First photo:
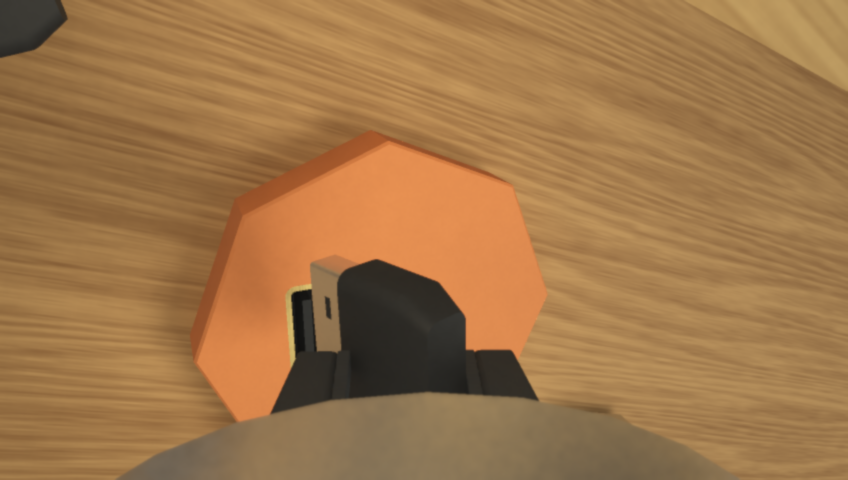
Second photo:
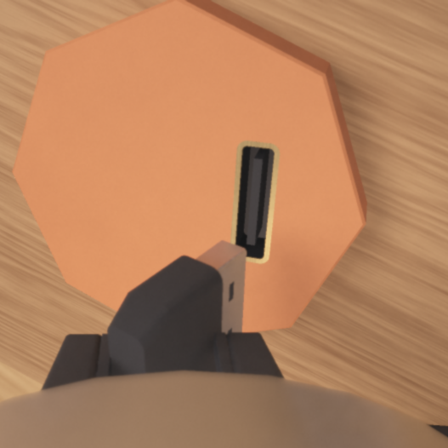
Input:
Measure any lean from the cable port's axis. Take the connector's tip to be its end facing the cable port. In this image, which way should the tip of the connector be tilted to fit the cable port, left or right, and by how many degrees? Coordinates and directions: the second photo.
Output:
Left, 19 degrees
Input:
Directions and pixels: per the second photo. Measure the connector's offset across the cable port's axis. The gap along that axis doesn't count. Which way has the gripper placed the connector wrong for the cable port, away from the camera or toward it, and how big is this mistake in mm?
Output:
Away from the camera, 13.3 mm.
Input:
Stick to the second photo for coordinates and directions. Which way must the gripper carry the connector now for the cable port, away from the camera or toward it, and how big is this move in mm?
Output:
Toward the camera, 13.3 mm.
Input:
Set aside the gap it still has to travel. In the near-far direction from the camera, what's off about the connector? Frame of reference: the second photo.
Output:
It's too far from the camera.
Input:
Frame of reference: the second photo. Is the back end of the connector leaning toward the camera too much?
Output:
No
